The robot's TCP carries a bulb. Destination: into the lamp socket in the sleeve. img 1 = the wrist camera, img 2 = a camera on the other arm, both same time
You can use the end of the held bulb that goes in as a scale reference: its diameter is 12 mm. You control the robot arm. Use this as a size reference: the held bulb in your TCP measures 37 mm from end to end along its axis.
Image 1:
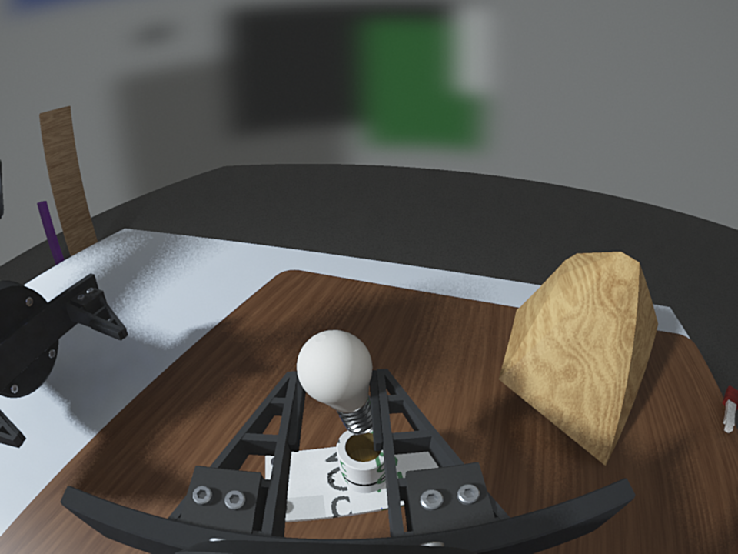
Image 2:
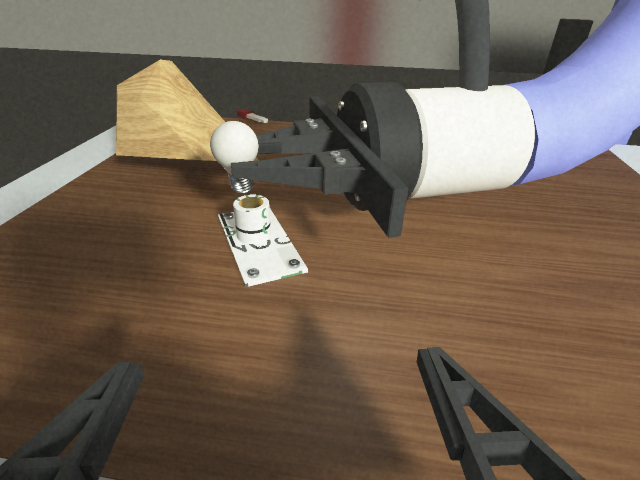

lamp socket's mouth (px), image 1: x=363, y=446
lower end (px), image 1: x=362, y=421
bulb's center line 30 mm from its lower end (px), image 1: x=329, y=356
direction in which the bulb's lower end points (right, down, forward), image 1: [0.31, 0.87, 0.39]
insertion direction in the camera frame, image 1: [0.02, 0.88, 0.48]
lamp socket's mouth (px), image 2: x=251, y=202
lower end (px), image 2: x=242, y=185
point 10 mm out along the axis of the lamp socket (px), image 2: x=249, y=185
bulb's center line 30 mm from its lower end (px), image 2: x=233, y=137
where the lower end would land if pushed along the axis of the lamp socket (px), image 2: x=244, y=203
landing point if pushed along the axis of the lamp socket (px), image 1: x=363, y=438
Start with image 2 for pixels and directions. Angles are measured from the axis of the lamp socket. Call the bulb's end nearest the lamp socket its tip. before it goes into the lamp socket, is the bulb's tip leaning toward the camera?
no
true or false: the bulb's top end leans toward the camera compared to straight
true
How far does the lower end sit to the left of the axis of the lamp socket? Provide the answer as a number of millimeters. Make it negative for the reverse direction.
3.7
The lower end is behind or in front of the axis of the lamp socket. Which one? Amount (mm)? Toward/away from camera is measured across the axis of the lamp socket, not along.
in front, 0.1 mm
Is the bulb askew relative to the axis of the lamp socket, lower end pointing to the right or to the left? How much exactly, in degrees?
right, 4.0°
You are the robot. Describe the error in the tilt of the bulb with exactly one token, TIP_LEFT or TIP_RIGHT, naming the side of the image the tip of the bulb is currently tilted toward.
TIP_RIGHT
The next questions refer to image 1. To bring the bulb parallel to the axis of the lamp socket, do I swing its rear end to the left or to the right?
right
